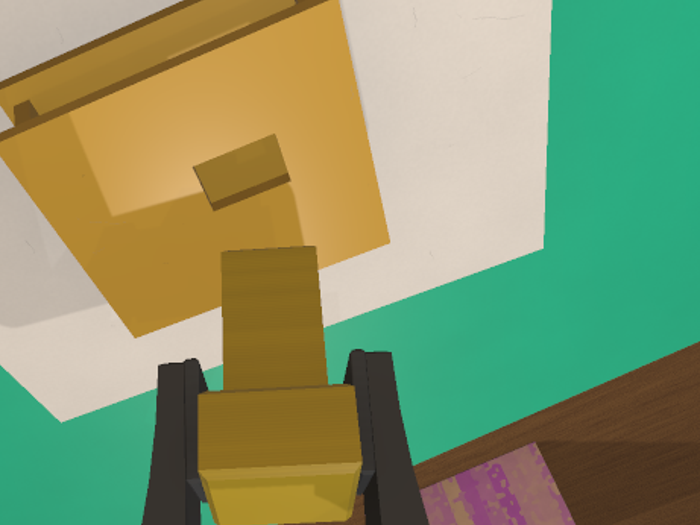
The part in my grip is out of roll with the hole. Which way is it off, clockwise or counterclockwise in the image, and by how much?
Clockwise, by 14°.
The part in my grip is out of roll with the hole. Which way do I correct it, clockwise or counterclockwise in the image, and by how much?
Counterclockwise, by 14°.
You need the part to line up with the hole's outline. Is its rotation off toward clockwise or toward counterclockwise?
It's off toward clockwise.
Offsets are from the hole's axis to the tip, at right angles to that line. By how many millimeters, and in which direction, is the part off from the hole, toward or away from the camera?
3.5 mm toward the camera
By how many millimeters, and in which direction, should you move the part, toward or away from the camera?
3.5 mm away from the camera
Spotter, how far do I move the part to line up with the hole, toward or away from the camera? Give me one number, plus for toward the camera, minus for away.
-3.5 mm
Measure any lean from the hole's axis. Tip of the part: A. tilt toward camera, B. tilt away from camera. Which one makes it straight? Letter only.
B
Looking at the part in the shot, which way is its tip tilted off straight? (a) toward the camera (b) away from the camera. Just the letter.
a
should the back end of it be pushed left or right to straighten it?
right
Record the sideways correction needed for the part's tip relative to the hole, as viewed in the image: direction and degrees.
Left, 11°
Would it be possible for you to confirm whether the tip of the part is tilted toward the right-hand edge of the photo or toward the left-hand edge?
It is tilted toward the right-hand edge.
